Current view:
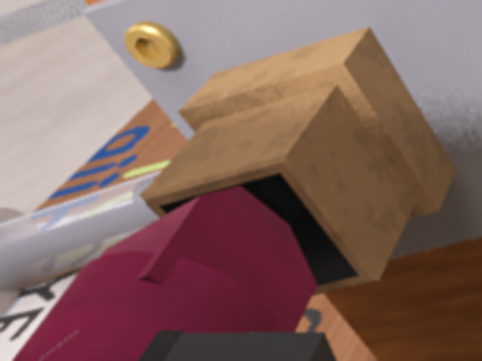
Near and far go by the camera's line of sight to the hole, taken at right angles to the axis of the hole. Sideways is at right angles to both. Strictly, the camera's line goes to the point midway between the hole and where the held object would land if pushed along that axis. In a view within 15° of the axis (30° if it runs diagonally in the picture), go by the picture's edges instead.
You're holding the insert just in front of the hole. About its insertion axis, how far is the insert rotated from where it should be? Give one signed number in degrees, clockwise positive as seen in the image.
-13°

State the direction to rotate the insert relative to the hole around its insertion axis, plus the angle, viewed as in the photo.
clockwise, 13°

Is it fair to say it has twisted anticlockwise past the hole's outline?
Yes

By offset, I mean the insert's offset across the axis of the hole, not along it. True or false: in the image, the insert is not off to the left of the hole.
False

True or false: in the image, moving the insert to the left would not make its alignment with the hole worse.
False

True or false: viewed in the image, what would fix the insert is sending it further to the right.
True

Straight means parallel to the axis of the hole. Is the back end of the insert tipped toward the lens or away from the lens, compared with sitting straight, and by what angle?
Away from the lens, 3°

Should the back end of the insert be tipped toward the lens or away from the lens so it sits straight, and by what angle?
Toward the lens, 3°

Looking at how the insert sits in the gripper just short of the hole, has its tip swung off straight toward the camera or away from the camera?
Its tip has swung 3° toward the camera.

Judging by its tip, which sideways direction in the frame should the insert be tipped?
Right

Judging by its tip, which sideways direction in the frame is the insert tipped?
Left

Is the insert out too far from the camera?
No

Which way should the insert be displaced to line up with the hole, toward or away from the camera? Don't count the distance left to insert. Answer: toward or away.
away
